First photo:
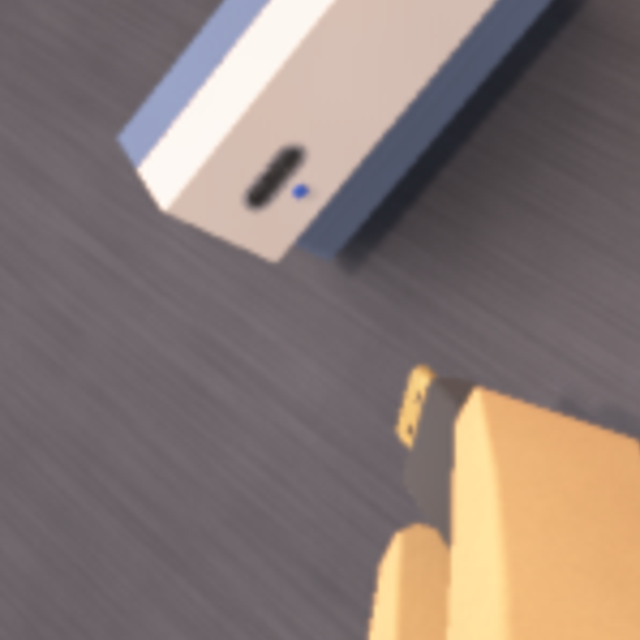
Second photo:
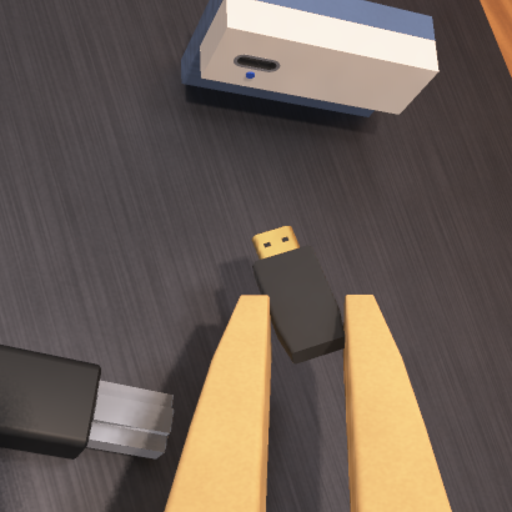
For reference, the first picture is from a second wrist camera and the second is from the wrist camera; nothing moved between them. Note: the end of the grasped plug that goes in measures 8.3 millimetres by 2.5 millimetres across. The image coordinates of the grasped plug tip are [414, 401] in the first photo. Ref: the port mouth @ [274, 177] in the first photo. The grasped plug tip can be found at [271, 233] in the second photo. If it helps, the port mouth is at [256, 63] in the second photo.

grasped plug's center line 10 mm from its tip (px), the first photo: [446, 444]
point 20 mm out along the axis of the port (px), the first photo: [347, 283]
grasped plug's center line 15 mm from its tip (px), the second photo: [295, 292]
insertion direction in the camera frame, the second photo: [-0.07, -0.95, 0.32]
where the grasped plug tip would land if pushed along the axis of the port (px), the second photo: [261, 54]
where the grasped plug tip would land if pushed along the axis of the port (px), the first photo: [255, 168]

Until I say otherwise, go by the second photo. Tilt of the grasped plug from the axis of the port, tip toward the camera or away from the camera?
away

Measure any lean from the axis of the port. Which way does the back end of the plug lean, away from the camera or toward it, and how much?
Toward the camera, 14 degrees.

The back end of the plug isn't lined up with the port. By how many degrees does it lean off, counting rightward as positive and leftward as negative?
+15°

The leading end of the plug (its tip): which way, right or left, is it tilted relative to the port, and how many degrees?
Left, 15°

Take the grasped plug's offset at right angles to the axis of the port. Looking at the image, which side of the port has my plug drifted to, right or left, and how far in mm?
Right, 1.1 mm

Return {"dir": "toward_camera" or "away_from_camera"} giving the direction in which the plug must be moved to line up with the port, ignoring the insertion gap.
{"dir": "away_from_camera"}

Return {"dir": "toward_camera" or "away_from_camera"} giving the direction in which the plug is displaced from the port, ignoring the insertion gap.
{"dir": "toward_camera"}

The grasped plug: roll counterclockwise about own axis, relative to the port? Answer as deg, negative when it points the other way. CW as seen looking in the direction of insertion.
+23

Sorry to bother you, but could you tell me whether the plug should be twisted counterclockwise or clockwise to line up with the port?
Clockwise

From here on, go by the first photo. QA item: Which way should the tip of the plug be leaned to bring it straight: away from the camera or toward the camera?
The tip should be leaned 21° toward the camera.

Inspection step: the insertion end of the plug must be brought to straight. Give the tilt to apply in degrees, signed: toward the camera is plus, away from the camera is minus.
21°
